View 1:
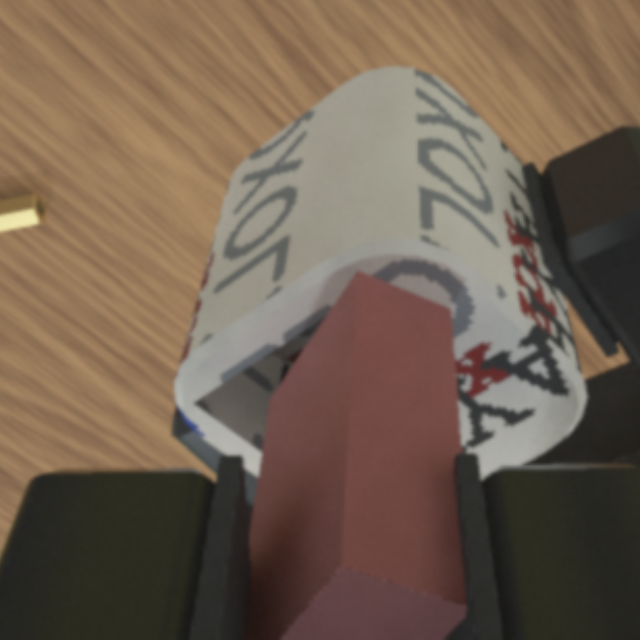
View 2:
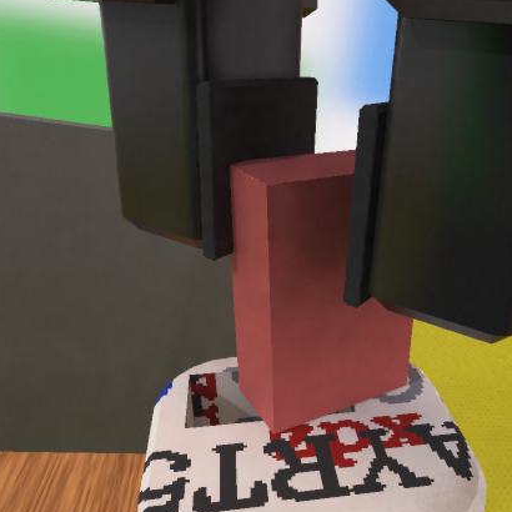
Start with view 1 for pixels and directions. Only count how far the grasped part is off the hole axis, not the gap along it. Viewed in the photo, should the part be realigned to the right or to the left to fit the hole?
Left
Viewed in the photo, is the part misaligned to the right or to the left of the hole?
Right
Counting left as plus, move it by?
4.5 mm
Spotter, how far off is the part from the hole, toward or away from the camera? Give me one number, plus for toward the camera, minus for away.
+4.4 mm
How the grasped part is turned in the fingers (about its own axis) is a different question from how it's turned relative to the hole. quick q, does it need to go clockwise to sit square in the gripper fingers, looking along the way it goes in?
no
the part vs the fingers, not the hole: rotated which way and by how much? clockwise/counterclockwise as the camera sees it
clockwise, 26°
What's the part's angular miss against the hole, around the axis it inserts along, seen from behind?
21 degrees counterclockwise
